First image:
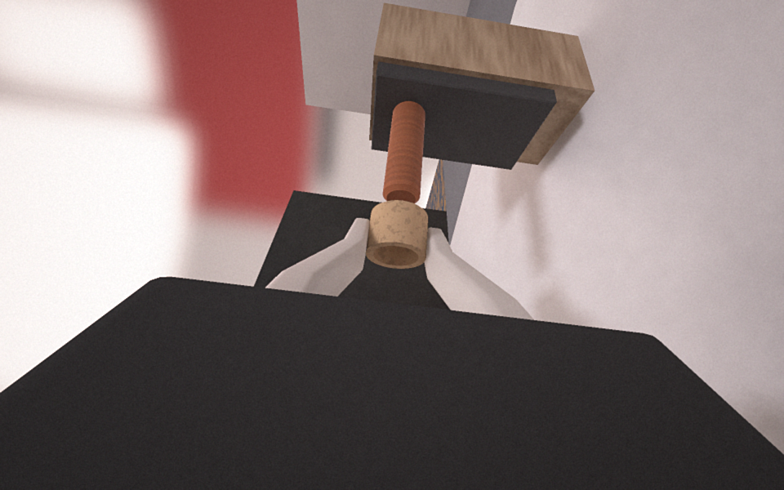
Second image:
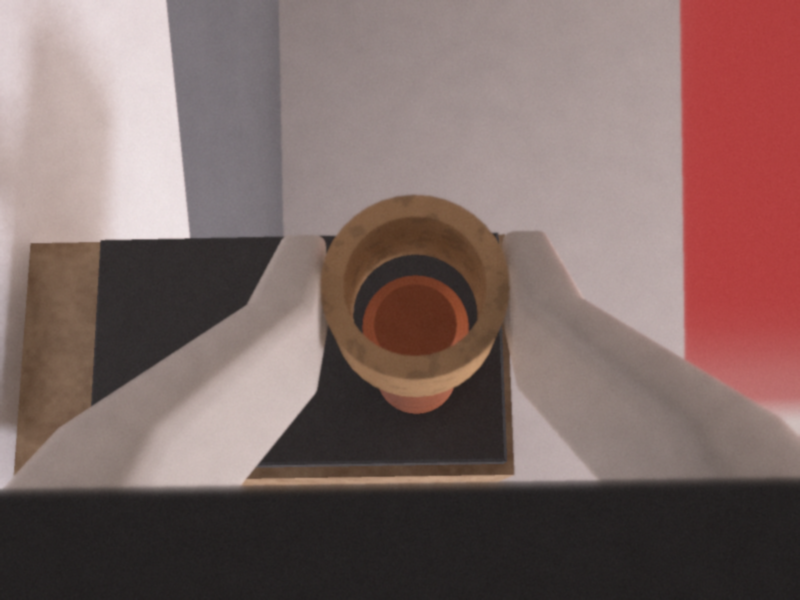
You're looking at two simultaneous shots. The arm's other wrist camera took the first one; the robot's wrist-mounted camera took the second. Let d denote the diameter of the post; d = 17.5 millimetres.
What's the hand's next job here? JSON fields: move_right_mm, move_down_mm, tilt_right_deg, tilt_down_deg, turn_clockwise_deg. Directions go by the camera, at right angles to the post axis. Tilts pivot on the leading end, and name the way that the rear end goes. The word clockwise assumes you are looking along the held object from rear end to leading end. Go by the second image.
{"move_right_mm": 0.0, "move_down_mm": -0.4, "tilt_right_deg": 0, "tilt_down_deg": 0, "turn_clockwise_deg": 0}
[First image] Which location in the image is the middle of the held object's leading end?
(399, 216)
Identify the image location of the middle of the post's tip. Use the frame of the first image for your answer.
(401, 199)
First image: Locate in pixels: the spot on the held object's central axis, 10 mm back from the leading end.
(397, 236)
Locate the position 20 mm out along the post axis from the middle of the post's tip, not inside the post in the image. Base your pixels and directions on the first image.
(397, 237)
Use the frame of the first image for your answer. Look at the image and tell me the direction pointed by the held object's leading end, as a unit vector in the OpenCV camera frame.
[0.09, -0.88, 0.46]
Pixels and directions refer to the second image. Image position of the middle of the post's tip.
(415, 324)
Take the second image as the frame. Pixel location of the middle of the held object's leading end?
(415, 314)
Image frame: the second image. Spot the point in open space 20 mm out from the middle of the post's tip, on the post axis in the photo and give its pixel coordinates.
(415, 297)
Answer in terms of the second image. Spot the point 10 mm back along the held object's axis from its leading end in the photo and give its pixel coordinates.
(415, 300)
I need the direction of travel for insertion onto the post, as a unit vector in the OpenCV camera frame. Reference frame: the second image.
[0.02, 0.22, 0.98]
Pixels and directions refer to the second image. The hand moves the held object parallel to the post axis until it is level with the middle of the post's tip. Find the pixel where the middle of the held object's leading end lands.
(415, 326)
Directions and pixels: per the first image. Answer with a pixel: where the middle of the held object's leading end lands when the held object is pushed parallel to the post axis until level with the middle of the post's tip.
(401, 198)
